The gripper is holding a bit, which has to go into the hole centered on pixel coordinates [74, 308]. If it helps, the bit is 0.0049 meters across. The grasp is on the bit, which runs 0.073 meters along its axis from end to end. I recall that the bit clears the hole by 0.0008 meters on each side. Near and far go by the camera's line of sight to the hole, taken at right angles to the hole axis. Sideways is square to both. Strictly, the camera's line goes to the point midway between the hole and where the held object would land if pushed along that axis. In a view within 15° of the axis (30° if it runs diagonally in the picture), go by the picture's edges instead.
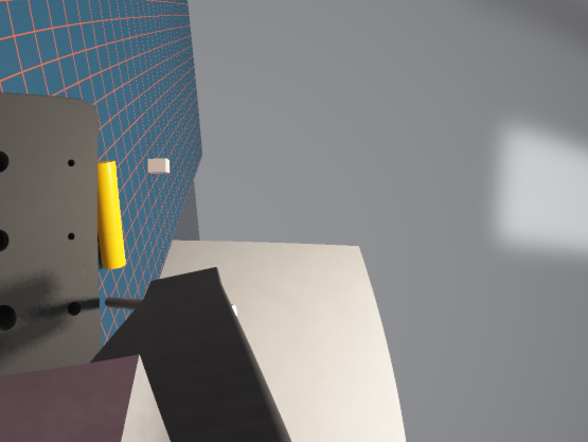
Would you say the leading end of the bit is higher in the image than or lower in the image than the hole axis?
higher
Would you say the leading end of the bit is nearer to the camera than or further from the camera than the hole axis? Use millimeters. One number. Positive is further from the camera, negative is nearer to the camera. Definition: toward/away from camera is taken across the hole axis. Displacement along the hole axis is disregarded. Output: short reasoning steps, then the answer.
Leading end at (108, 302), hole at (74, 308)
Gap along the axis ≈ 0.5 mm
Pushed straight in, it lands at (108, 301)
Its miss has a component of 26.9 px further from the camera
Scale that way ≈ 2.02 px/mm
Offset = 26.9 / 2.02 = 13.3 mm
Final answer: +13.3
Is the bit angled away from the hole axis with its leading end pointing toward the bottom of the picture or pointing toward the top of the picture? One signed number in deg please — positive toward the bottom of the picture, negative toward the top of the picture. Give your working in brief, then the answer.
Leading end at (108, 302)
20 mm back along its center line: (133, 304)
If it were straight, that would be at (128, 311)
The difference has a component of 8.5 px toward the top of the picture
At about 2.42 px/mm, that's 8.5 / 2.42 = 3.5 mm
Its tail end leans asin(3.5 / 20) = 10° that way, so its leading end points toward the bottom of the picture
Final answer: +10
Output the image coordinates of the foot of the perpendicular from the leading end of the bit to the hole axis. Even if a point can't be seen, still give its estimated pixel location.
(74, 309)
